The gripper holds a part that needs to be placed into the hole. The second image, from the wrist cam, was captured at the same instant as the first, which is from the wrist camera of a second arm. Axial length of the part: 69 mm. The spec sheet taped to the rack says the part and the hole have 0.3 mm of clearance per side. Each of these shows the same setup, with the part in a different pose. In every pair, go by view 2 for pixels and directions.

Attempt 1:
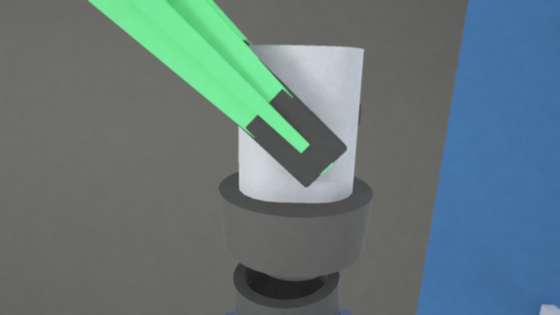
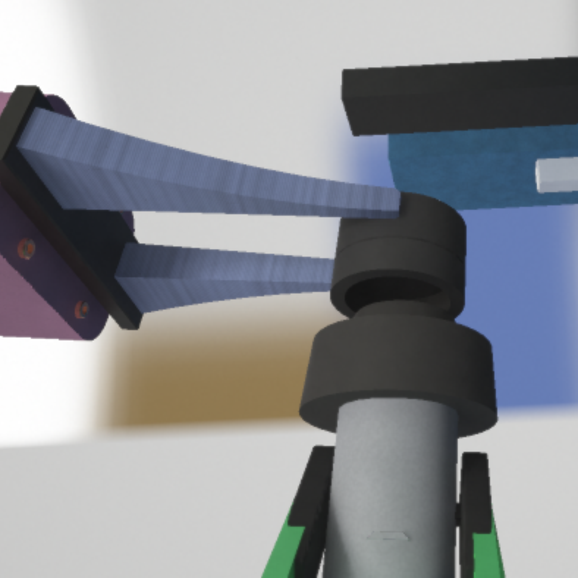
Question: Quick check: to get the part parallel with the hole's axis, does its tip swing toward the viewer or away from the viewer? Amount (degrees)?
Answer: Away, 3°
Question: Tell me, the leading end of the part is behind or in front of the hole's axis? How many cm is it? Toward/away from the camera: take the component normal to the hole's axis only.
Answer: Behind, 0.2 cm
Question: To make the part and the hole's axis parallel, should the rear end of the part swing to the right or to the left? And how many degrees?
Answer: Left, 1°
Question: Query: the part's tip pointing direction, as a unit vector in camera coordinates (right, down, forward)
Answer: [0.01, -0.87, 0.50]

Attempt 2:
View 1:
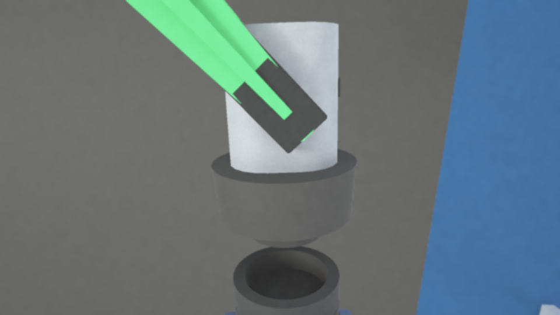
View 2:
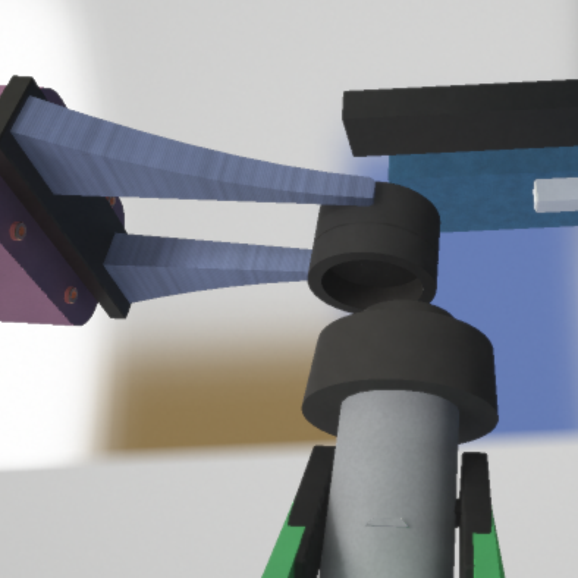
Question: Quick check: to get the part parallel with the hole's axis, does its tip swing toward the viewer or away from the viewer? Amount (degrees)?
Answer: 0°
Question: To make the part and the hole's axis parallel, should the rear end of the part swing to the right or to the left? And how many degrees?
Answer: 0°
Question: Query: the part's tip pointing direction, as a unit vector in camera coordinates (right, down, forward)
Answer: [0.03, -0.82, 0.58]
